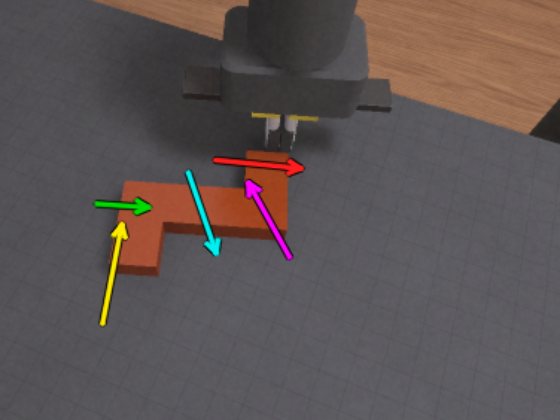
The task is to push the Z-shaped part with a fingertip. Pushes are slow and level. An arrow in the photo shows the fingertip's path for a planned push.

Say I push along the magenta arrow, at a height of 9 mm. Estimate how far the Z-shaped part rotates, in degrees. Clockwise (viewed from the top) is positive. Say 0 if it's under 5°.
-40
